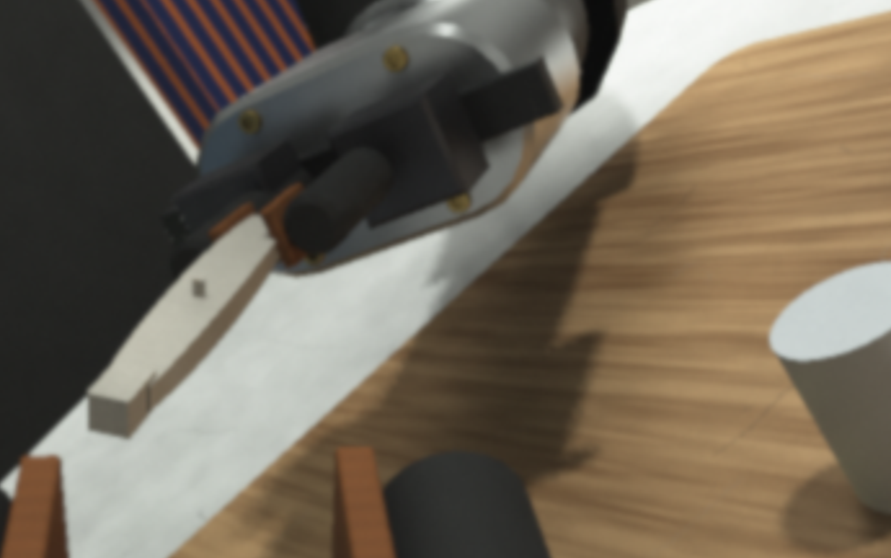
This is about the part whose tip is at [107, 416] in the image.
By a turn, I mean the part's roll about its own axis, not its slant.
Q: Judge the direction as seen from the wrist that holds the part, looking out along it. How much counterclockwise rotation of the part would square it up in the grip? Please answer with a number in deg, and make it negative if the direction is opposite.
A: -32
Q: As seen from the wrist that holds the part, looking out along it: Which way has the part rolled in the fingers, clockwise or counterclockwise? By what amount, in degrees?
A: counterclockwise, 32°
